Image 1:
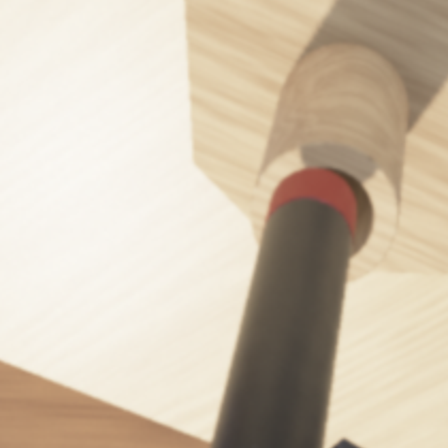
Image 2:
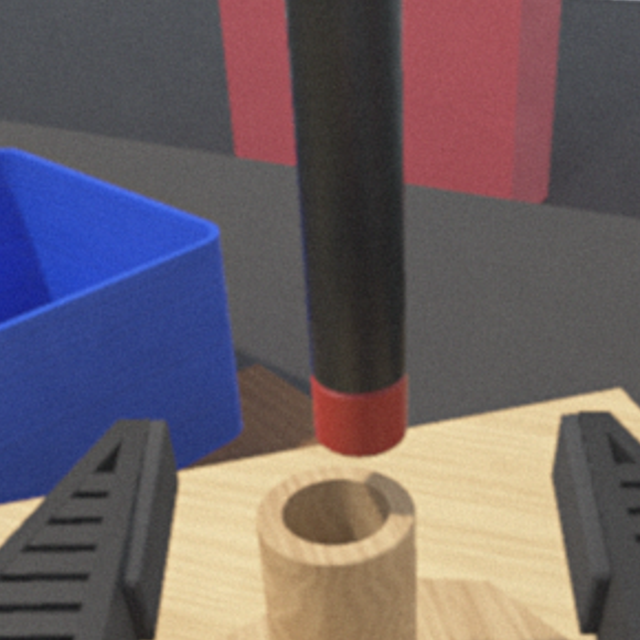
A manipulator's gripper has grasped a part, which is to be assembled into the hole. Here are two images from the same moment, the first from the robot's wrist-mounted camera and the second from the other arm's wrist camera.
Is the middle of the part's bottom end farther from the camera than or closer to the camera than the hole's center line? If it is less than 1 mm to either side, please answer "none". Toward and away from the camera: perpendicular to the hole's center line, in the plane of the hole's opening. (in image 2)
Farther

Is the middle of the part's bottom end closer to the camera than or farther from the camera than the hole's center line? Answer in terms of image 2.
Farther

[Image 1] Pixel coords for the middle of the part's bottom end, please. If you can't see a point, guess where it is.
(313, 209)

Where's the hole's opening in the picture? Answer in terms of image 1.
(323, 218)

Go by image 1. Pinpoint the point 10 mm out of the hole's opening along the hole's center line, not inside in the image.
(319, 242)

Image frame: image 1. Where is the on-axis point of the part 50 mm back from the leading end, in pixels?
(284, 356)

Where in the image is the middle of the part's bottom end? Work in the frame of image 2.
(361, 435)

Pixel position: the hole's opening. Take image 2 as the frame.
(335, 511)

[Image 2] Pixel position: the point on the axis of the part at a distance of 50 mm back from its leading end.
(349, 146)

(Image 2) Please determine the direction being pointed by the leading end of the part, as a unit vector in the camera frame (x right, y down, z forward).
[0.03, 0.80, 0.59]

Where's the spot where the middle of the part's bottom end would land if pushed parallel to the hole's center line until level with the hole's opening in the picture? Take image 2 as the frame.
(363, 492)

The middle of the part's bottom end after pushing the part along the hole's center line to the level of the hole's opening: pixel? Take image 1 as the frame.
(318, 179)
